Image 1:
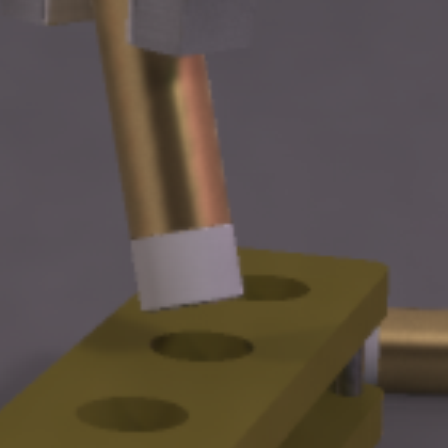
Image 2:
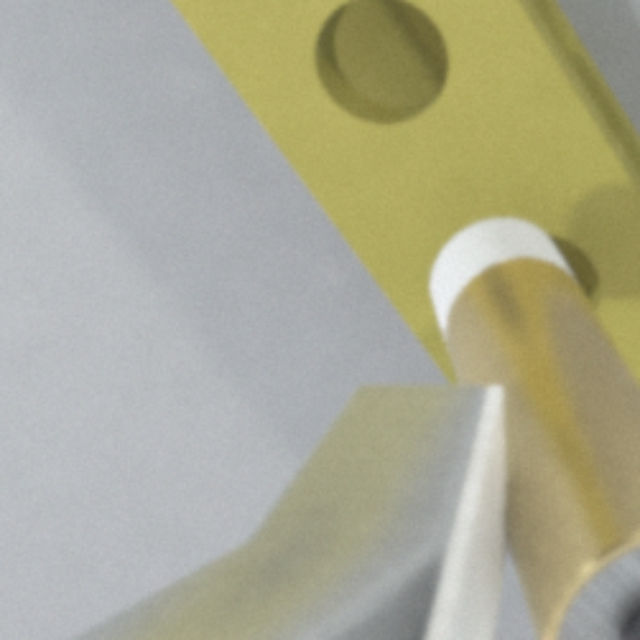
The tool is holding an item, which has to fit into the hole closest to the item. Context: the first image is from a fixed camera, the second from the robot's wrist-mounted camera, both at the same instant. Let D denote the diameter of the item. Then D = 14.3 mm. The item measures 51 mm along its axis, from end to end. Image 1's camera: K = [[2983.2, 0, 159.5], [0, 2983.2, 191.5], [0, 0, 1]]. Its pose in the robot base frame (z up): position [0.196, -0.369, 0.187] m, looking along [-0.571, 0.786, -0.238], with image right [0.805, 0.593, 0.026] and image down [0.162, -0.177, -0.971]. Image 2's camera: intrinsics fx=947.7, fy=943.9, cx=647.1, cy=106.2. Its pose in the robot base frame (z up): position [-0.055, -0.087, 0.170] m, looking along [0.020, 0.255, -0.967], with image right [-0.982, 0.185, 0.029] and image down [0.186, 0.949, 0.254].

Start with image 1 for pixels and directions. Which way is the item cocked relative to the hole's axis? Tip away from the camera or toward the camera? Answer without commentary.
Toward

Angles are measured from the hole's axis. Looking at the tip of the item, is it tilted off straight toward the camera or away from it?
Toward

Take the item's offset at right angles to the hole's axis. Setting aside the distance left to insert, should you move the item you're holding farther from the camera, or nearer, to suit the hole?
Farther

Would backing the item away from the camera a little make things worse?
No

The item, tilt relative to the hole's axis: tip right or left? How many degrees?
11 deg right

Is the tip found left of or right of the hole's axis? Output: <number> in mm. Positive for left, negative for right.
1.3

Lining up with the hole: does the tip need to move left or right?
Right
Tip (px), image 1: (193, 305)
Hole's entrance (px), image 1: (201, 346)
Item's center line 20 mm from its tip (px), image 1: (169, 162)
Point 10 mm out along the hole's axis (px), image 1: (203, 277)
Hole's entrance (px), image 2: (538, 291)
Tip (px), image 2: (496, 276)
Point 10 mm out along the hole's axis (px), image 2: (531, 331)
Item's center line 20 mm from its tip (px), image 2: (540, 373)
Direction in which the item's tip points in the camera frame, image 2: [-0.34, -0.28, 0.90]
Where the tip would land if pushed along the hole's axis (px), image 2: (504, 248)
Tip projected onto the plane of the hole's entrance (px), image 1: (191, 359)
